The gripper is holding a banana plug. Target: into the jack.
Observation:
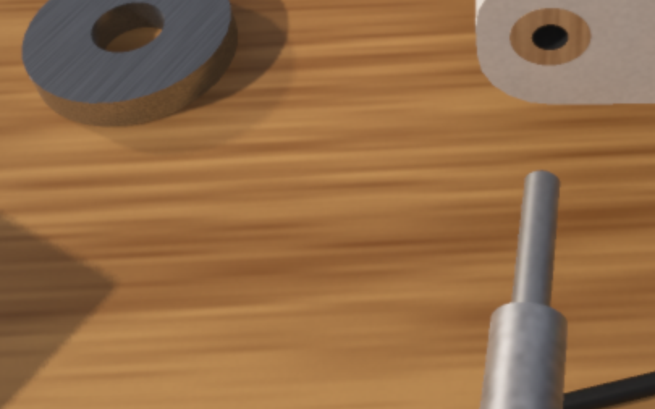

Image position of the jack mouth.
(550, 37)

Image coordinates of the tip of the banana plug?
(542, 177)

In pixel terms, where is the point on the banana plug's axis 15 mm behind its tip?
(531, 295)

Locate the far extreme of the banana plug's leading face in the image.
(543, 185)

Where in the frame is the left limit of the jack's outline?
(531, 37)

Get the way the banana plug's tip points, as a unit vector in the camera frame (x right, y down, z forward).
[0.10, -0.73, 0.68]

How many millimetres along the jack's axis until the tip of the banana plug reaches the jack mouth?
13.3 mm

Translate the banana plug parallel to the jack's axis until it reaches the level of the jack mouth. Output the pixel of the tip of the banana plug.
(540, 89)

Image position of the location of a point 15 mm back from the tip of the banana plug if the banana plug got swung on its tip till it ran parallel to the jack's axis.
(545, 296)

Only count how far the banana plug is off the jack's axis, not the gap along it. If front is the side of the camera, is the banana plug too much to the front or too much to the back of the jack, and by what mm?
Too much to the back, 8.9 mm.

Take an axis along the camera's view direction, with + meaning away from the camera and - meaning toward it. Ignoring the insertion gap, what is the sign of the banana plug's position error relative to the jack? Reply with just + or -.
+

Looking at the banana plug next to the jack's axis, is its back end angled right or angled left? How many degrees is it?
left, 5 deg

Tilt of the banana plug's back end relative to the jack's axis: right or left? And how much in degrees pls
left, 5 deg

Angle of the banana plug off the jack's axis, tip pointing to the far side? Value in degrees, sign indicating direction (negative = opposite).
0
